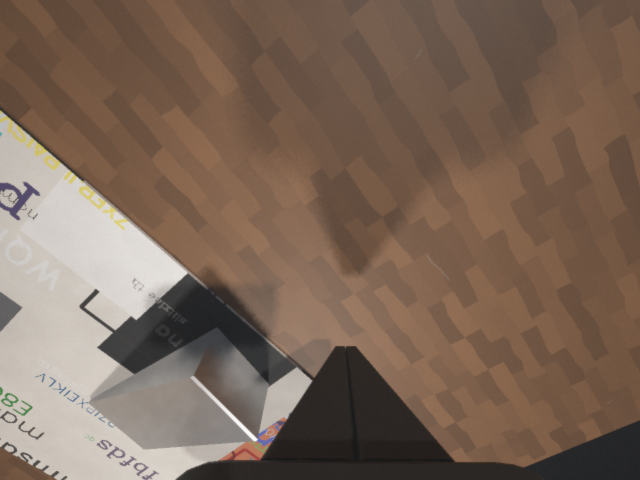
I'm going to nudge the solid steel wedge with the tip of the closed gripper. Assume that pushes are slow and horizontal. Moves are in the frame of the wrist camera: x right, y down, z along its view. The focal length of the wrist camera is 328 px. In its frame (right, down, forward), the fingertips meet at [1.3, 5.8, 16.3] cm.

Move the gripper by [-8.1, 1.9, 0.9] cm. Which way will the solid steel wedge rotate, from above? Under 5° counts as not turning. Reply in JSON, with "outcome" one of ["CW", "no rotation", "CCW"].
{"outcome": "CCW"}
